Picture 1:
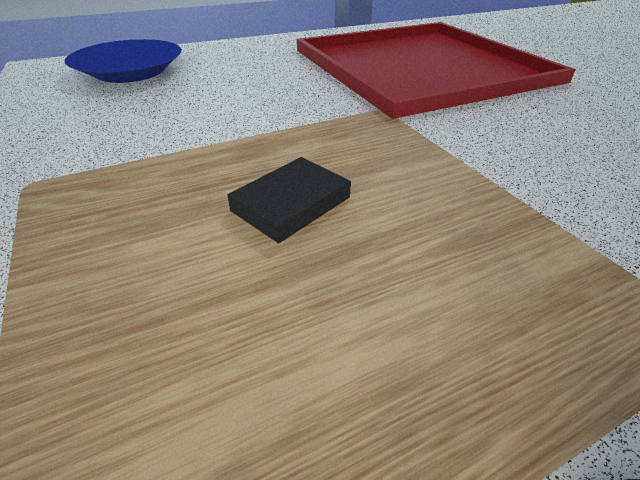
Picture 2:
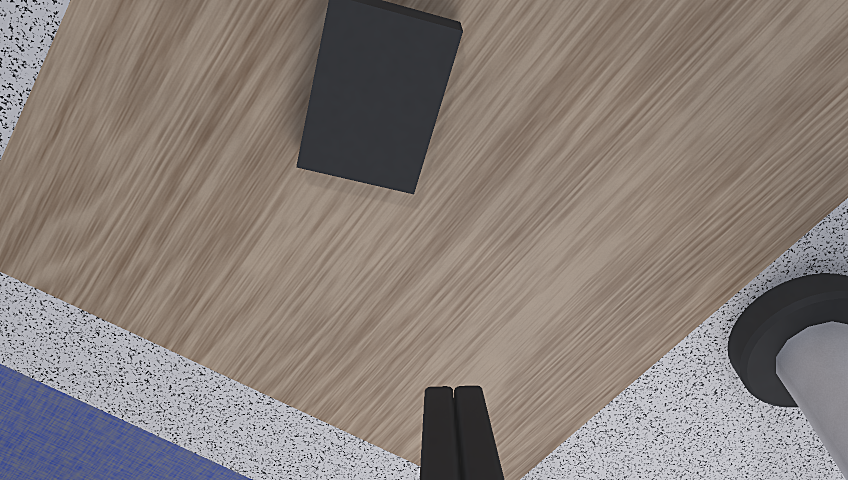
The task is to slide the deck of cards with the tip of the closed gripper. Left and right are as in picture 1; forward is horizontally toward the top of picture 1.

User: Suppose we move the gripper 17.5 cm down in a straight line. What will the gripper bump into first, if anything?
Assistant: Nothing
